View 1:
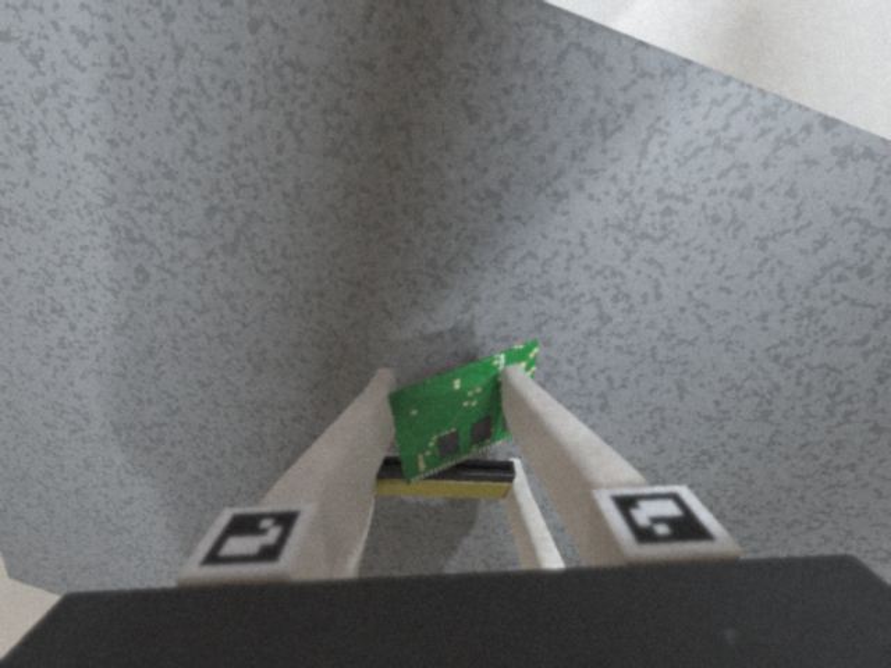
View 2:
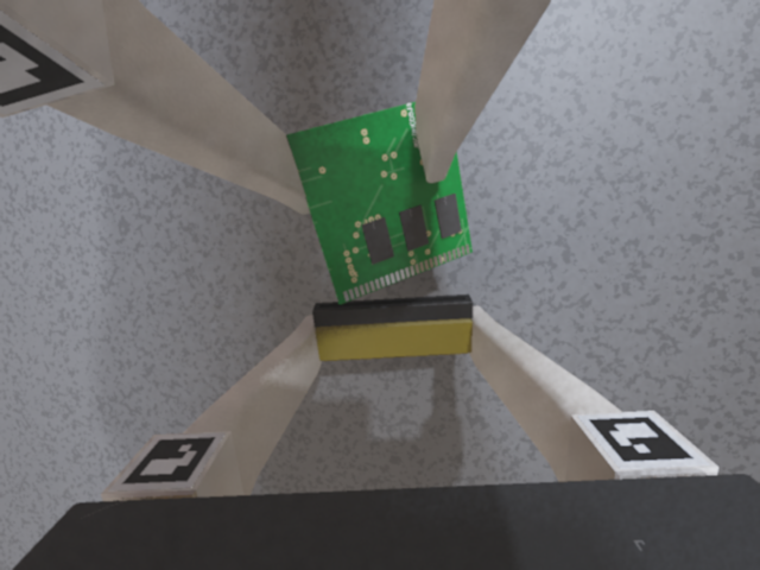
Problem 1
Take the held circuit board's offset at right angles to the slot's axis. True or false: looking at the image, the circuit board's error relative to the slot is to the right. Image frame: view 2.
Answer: True

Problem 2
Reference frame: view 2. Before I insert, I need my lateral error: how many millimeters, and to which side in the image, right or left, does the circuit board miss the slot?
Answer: 6.8 mm, right

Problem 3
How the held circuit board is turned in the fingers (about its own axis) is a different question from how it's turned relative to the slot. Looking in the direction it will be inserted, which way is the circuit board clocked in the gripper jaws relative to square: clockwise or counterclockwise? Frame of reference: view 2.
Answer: Counterclockwise

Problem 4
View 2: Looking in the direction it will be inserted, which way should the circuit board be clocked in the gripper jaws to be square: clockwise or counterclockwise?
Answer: Clockwise

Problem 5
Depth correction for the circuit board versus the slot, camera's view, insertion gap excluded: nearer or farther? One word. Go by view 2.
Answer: farther

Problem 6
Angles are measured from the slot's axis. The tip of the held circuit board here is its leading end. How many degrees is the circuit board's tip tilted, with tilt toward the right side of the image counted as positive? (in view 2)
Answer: 10°

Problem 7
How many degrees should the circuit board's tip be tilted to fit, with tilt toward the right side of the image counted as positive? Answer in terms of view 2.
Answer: -10°

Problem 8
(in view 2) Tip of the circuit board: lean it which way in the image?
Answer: Left

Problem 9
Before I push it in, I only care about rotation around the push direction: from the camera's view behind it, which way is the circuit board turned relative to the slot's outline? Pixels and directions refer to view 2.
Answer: Counterclockwise

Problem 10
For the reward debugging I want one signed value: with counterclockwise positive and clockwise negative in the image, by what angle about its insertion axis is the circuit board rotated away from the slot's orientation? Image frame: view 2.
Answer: 23°
